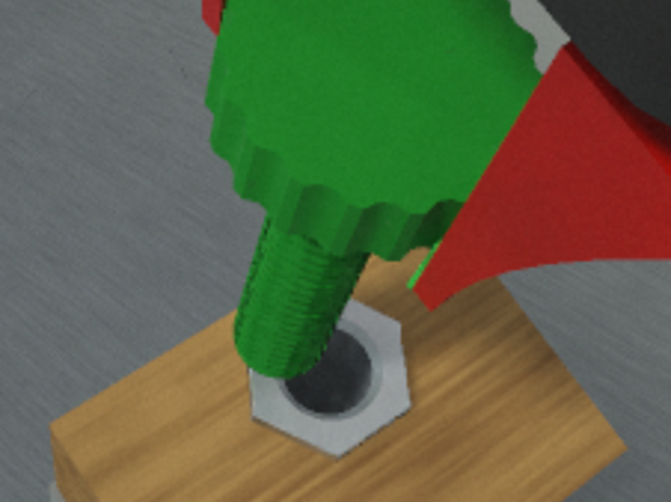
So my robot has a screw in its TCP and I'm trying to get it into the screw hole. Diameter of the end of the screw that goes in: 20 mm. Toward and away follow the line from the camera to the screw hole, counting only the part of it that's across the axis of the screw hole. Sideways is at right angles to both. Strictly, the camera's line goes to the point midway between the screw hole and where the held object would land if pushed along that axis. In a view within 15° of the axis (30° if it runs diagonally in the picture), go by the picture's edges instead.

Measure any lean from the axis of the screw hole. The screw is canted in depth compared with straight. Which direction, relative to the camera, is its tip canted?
Toward the camera
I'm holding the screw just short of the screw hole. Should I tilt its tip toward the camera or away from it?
Away from the camera.
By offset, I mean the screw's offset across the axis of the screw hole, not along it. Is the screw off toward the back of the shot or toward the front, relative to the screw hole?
Toward the front
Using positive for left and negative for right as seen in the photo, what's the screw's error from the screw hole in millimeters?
+12.7 mm
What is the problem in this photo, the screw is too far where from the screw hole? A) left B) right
A
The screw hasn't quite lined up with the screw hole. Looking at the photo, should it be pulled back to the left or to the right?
It should be pulled back to the right.
